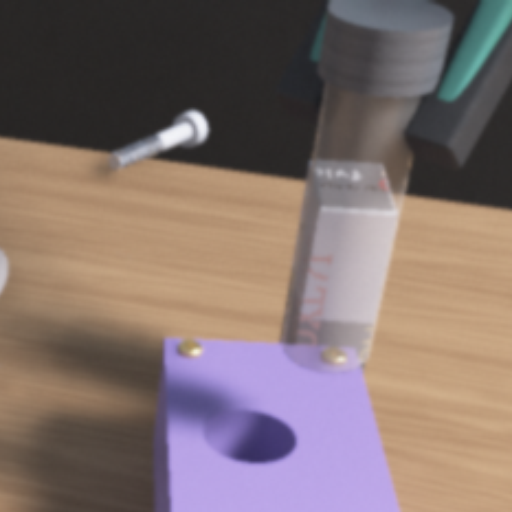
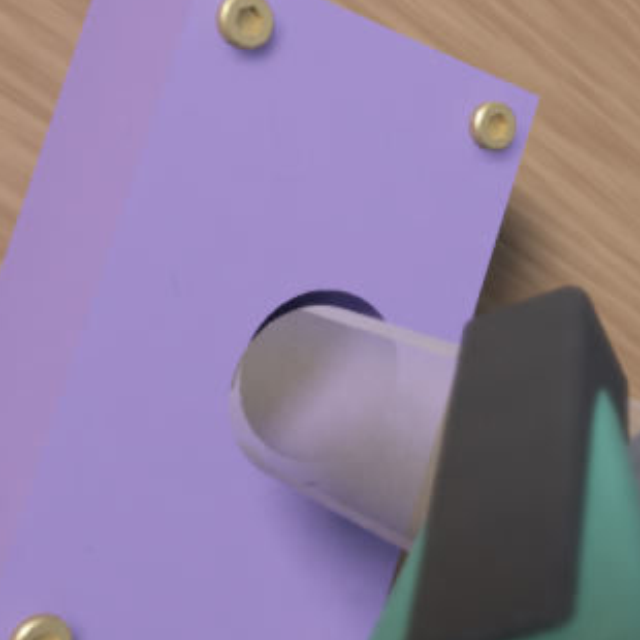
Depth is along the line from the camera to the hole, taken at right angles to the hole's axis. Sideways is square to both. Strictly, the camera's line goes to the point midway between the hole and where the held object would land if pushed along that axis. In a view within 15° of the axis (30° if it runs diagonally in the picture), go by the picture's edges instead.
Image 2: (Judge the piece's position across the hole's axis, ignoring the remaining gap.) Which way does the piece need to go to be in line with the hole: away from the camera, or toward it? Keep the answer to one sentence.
It needs to go away from the camera.
